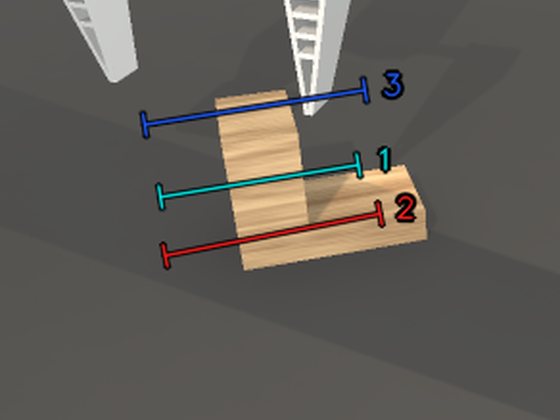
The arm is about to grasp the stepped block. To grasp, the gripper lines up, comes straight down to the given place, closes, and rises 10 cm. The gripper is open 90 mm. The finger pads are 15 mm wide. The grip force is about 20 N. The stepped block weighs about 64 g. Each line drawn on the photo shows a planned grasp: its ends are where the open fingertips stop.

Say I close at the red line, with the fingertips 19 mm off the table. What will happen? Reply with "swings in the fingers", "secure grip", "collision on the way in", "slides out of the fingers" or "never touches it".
secure grip
